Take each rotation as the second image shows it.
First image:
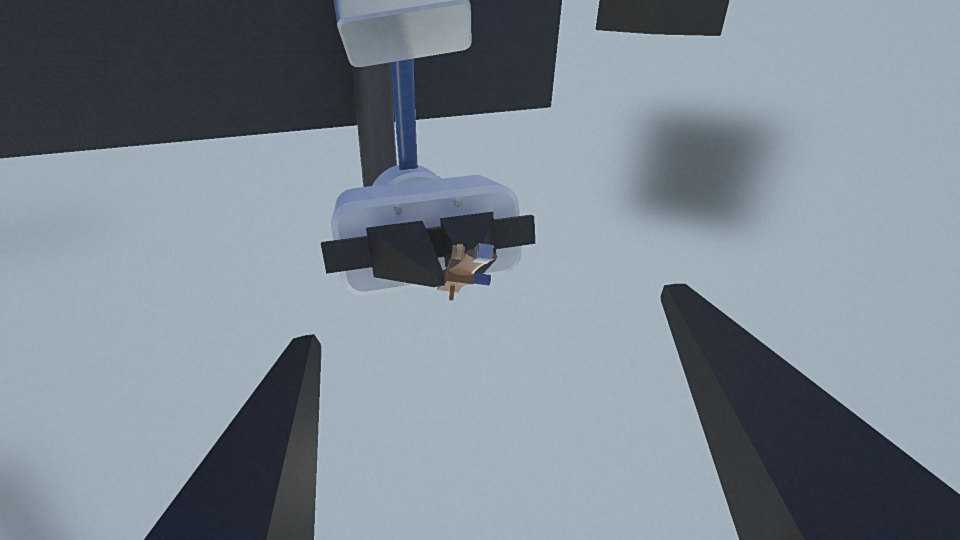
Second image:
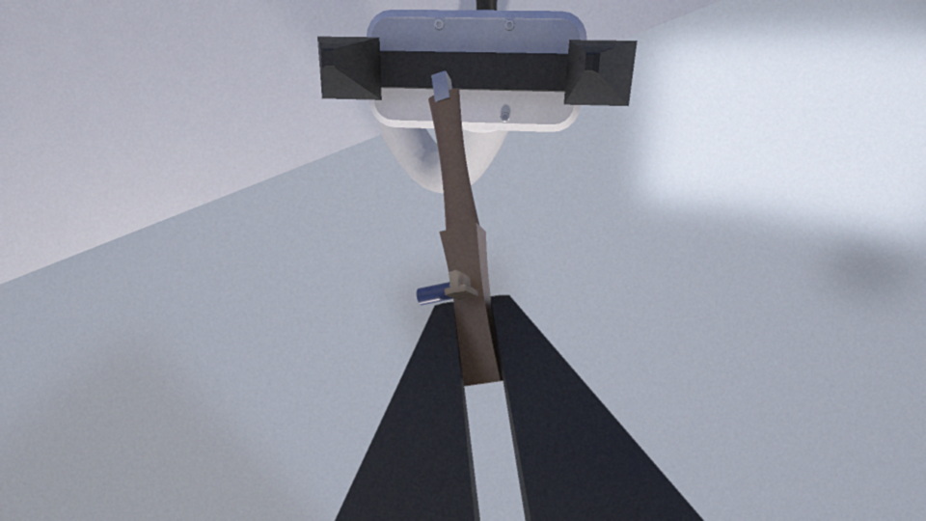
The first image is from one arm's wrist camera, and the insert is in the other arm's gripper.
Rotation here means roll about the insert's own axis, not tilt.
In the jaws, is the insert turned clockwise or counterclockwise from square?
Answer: Counterclockwise
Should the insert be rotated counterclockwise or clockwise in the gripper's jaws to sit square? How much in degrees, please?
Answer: Clockwise, 16.2 degrees
